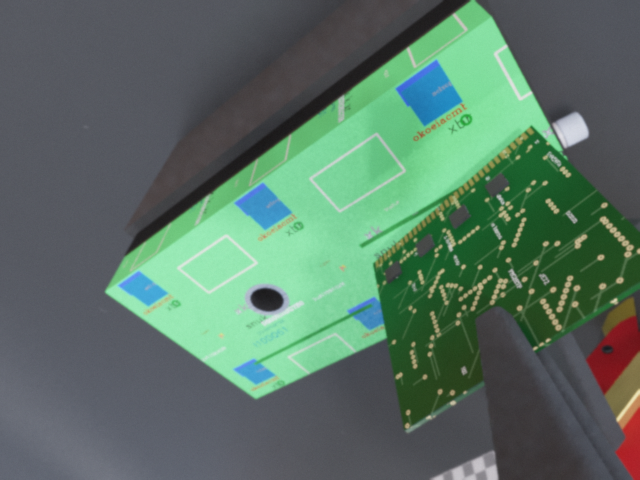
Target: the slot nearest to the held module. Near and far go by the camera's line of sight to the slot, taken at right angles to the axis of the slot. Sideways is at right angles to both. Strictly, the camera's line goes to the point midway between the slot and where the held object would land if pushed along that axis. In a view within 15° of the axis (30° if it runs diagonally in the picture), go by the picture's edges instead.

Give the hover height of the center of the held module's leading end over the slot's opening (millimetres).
10.4 mm
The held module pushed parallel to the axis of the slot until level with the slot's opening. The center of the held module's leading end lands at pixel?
[440, 185]
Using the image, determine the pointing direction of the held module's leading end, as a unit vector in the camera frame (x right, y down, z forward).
[-0.03, -0.58, 0.81]
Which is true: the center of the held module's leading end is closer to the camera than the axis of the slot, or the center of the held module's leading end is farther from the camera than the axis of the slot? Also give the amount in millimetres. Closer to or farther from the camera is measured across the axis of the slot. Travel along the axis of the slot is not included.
Closer, 6.3 mm
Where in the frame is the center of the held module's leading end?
[446, 201]
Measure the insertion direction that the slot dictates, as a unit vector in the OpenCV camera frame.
[0.04, -0.61, 0.79]
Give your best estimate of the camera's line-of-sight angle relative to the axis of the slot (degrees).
34.7°
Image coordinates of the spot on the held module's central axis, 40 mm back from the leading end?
[483, 281]
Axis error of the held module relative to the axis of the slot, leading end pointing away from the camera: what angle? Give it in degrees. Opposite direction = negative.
+0.4
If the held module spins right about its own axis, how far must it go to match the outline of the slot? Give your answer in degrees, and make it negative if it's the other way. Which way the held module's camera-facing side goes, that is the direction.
+11.3
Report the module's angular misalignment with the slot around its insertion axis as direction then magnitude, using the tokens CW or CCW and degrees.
CCW 11.3
